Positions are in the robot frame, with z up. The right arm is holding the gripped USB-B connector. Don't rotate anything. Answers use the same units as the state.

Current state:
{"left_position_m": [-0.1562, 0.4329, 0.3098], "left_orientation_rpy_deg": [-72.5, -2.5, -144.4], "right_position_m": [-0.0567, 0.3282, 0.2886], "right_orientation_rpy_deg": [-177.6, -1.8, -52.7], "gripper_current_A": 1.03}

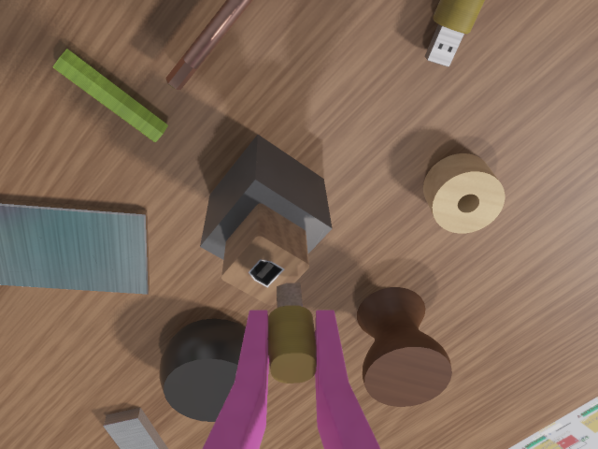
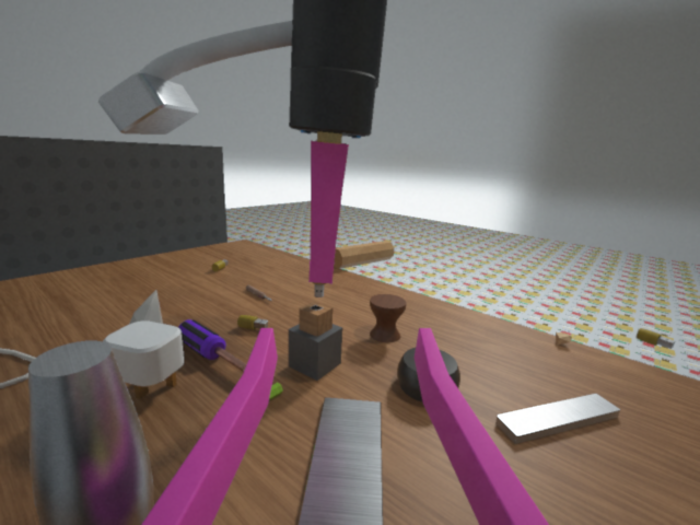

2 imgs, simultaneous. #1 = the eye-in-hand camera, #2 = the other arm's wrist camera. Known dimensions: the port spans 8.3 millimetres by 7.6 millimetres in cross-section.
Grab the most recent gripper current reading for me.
1.03 A
